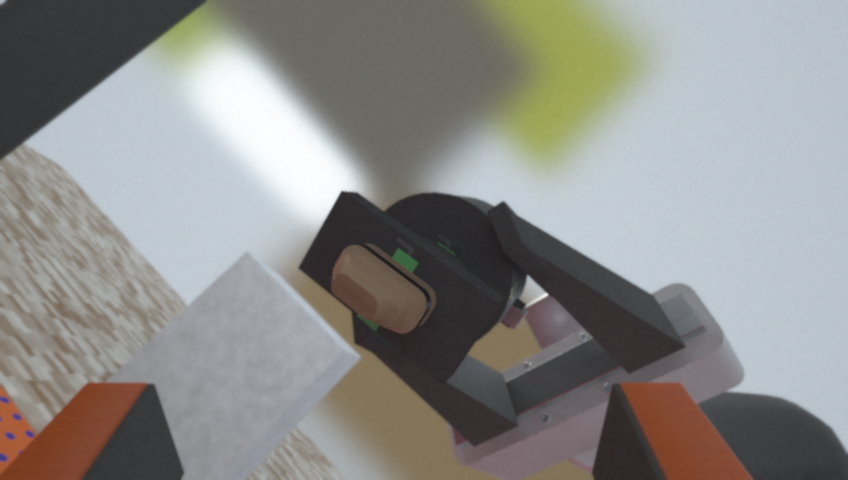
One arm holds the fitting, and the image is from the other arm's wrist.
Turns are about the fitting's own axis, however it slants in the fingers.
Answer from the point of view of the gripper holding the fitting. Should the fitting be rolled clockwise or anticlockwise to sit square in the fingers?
Anticlockwise
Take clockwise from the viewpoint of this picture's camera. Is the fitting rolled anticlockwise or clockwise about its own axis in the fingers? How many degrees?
Anticlockwise, 24 deg
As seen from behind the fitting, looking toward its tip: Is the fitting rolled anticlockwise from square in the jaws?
No
